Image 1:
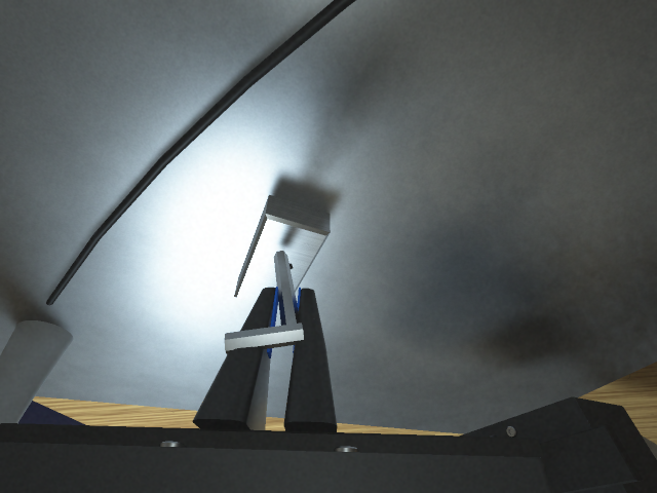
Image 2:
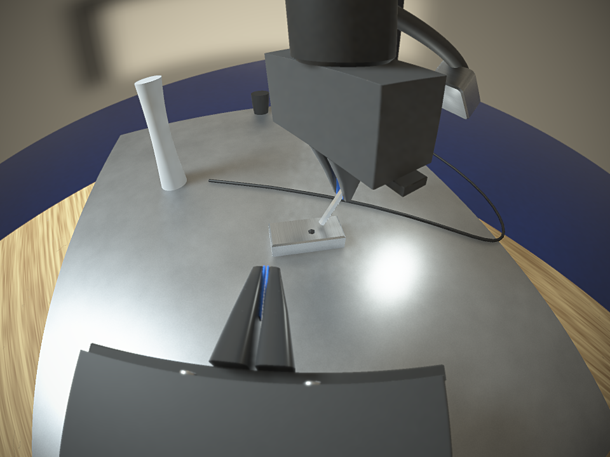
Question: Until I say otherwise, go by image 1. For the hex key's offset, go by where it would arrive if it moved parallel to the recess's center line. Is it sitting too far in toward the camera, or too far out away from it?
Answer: Too far in toward the camera

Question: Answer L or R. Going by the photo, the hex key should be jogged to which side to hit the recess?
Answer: R

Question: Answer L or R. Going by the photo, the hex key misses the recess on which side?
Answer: L

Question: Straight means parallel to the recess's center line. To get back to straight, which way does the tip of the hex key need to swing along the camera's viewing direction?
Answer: Toward the camera

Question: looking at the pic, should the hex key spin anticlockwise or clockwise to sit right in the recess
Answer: clockwise

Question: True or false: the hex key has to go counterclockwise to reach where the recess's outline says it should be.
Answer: False.

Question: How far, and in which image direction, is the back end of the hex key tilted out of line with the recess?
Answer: 7° to the right

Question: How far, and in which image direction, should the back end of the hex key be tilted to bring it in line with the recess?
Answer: 7° to the left

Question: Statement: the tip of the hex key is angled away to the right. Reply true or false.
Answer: false
